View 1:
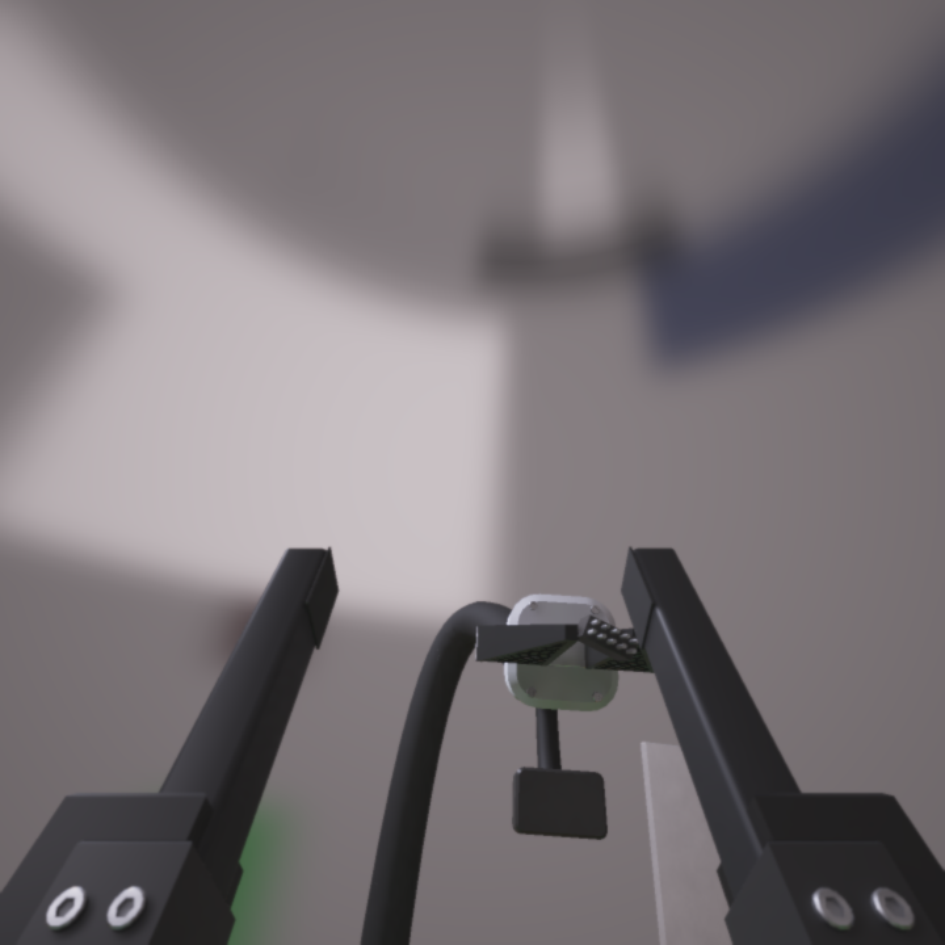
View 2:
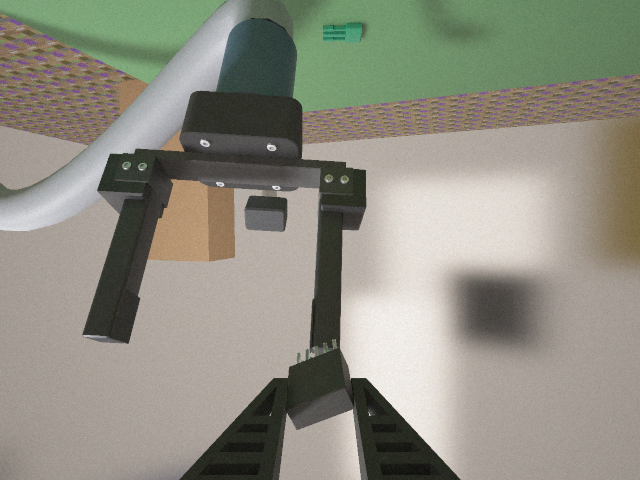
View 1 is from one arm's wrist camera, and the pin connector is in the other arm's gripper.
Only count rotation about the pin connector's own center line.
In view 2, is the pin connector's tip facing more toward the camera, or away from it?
Away
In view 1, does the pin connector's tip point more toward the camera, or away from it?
Toward
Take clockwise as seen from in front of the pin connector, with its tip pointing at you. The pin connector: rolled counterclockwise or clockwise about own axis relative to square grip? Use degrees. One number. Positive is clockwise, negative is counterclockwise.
+23
